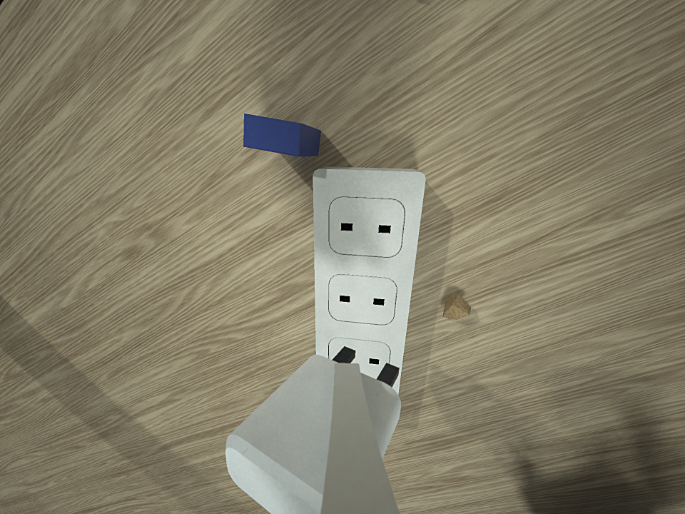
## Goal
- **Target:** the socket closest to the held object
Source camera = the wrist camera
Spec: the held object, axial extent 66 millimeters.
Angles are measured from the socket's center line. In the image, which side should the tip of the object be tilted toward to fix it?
Left
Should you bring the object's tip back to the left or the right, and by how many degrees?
The left, 21.4°
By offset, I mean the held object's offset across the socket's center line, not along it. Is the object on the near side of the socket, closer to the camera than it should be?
No
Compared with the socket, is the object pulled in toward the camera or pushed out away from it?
Pushed out
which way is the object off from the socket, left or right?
right
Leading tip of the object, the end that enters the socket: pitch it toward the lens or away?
Toward the lens
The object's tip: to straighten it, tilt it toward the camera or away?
Toward, by 2.4°.
